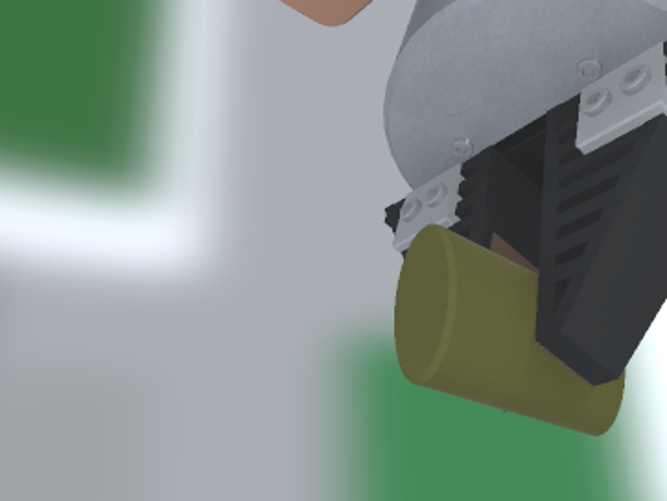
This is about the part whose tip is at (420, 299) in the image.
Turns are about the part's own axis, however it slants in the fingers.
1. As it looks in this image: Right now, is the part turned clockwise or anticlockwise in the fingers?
Clockwise

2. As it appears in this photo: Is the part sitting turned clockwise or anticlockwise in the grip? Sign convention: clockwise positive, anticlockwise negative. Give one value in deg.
6.8

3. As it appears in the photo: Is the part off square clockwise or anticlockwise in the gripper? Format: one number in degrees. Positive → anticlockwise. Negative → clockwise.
-6.8

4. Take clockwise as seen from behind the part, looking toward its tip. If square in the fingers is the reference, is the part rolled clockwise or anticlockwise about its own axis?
Anticlockwise
